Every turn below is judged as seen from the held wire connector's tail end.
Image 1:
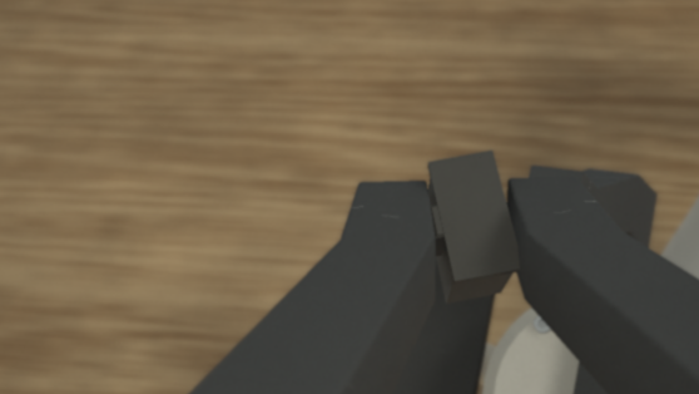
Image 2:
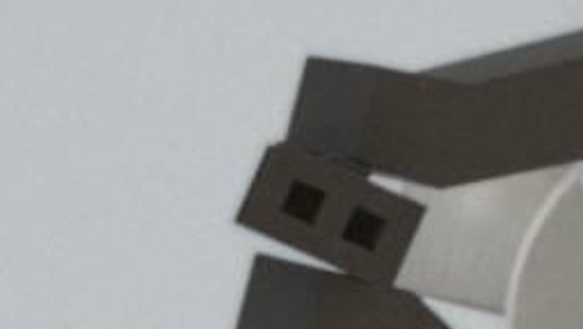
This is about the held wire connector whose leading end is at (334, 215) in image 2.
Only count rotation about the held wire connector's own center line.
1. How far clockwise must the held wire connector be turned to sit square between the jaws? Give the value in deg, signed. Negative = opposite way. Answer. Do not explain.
9.3

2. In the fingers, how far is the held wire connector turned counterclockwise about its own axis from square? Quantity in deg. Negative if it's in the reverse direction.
9.3

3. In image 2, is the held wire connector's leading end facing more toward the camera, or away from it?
Toward
